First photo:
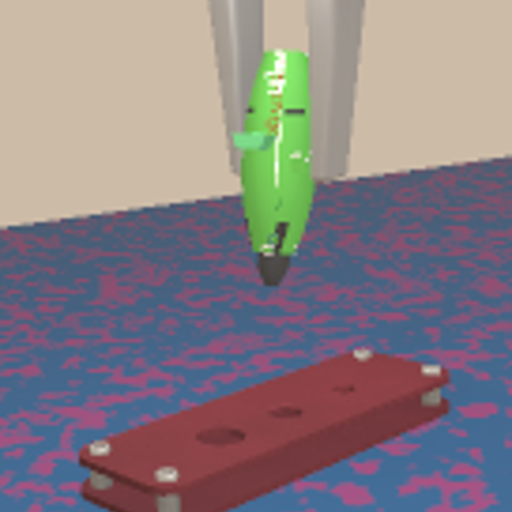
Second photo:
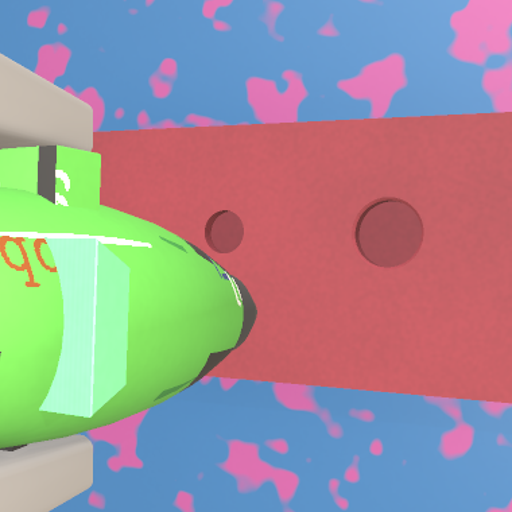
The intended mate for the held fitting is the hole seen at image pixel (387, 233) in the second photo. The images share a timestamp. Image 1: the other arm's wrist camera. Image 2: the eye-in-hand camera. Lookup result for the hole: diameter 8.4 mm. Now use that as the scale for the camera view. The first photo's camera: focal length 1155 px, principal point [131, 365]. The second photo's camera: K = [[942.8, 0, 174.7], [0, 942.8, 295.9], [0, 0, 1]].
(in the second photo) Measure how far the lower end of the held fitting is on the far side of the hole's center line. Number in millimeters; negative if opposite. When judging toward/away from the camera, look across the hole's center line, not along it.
5.9
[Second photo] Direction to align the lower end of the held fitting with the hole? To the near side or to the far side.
Near side
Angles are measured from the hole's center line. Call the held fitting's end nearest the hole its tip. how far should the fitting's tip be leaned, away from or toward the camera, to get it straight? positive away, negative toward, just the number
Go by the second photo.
+7°
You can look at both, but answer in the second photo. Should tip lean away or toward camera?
away
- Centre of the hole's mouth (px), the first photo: [285, 411]
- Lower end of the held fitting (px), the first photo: [271, 285]
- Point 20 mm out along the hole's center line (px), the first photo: [283, 333]
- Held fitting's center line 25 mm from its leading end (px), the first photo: [278, 183]
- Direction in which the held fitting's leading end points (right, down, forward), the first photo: [-0.04, 0.97, 0.22]
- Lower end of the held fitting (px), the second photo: [241, 312]
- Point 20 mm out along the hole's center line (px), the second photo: [336, 222]
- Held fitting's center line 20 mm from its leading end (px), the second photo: [117, 314]
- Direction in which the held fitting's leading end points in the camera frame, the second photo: [0.57, 0.00, 0.82]
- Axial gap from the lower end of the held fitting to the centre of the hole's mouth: 29.3 mm
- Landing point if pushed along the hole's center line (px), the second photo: [334, 308]
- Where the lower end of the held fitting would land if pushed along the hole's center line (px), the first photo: [273, 396]
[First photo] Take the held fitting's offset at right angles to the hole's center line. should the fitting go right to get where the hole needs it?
yes
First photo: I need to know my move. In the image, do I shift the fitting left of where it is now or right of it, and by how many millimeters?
Right of it, 2.8 mm
